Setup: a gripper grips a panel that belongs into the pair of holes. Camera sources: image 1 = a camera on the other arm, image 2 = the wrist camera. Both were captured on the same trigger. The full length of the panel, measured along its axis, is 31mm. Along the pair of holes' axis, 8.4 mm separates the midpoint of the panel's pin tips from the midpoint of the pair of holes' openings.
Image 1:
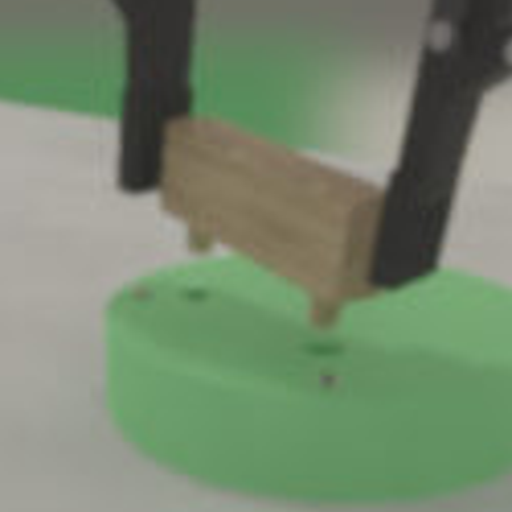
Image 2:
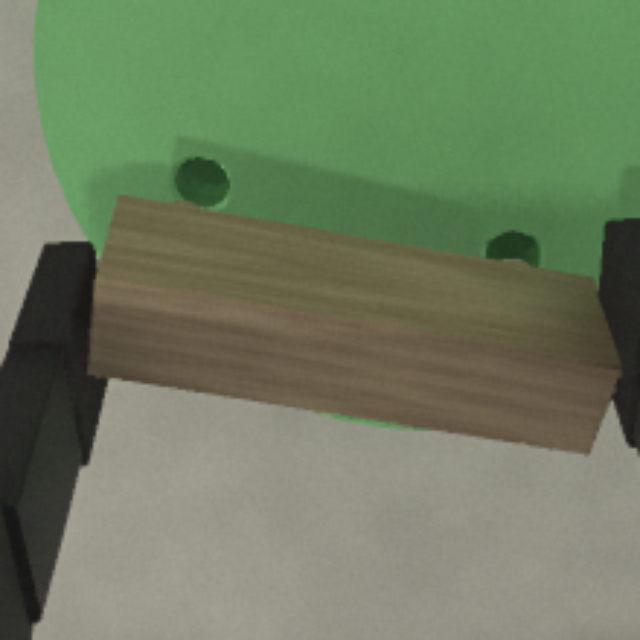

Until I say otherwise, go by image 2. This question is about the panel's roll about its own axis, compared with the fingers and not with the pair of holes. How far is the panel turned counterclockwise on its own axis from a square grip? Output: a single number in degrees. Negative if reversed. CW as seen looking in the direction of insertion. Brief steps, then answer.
Across its leading end, its midline runs from [159, 216] to [532, 281]
Square in the fingers, that would run from [159, 257] to [539, 241]
So it's rolled about 14° clockwise
Answer: -14
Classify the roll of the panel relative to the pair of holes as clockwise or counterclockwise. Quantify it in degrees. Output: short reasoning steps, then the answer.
Across its leading end, its midline runs from [159, 216] to [532, 281]
Matched to the pair of holes, that would run from [159, 216] to [532, 281]
So it's rolled about 0°
Answer: 0°
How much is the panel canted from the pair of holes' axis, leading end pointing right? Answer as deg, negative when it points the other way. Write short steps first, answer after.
Leading end at [348, 249]
30 mm back along its center line: [353, 369]
If it were straight, that would be at [323, 368]
The difference has a component of 29.1 px right
At about 8.05 px/mm, that's 29.1 / 8.05 = 3.6 mm
Its rear end leans asin(3.6 / 30) = 7° that way, so its leading end points left
Answer: -7
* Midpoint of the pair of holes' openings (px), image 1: [255, 318]
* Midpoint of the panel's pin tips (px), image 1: [256, 284]
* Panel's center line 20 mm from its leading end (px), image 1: [267, 201]
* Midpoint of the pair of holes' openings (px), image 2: [357, 221]
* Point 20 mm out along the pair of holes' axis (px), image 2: [342, 292]
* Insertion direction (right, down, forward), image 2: [0.13, -0.56, 0.82]
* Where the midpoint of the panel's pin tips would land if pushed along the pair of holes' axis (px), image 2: [354, 221]
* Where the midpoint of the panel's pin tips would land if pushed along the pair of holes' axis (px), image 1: [254, 318]
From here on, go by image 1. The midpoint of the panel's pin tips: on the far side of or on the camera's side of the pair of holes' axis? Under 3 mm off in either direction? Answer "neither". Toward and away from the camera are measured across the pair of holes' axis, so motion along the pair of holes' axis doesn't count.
neither
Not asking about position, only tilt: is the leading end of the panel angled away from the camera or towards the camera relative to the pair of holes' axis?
Away
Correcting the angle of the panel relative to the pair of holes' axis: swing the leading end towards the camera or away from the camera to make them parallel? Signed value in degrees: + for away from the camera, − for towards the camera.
-4
